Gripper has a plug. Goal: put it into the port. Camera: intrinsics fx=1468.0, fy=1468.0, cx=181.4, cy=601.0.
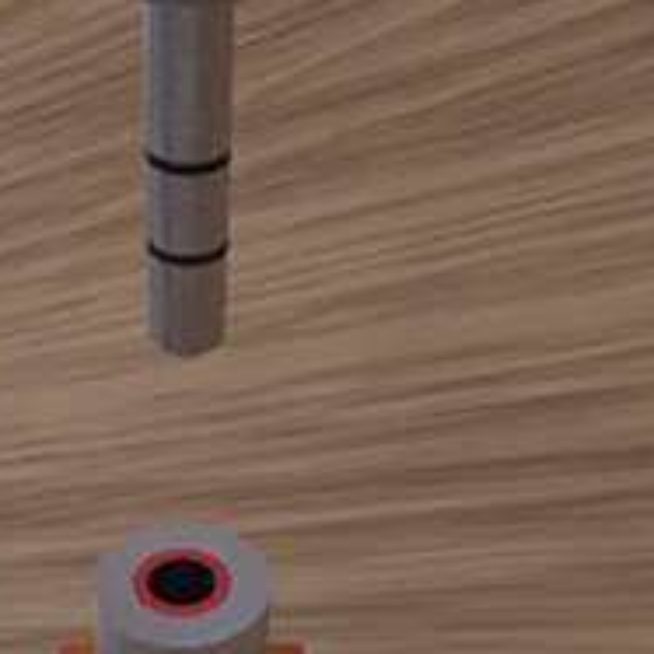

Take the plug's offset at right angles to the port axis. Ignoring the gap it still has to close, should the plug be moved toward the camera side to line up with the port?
Yes
